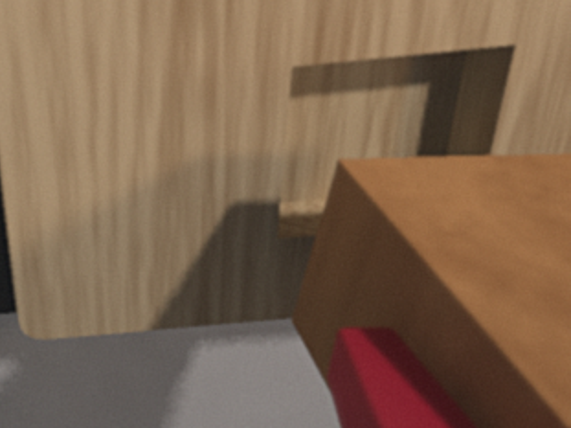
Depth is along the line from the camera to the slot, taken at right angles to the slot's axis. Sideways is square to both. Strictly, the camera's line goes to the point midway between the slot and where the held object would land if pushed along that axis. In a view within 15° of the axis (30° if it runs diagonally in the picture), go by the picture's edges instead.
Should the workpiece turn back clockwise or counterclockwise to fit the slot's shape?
counterclockwise
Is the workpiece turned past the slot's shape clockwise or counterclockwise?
clockwise
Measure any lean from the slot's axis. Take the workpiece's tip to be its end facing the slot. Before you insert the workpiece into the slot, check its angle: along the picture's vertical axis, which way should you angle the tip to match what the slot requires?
Down
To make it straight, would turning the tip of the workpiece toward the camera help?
No
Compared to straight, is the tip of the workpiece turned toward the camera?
Yes
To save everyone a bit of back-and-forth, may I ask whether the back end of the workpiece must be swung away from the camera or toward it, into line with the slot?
Toward
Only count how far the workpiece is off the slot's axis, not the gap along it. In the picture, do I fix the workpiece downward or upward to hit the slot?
Fix it upward in the picture.
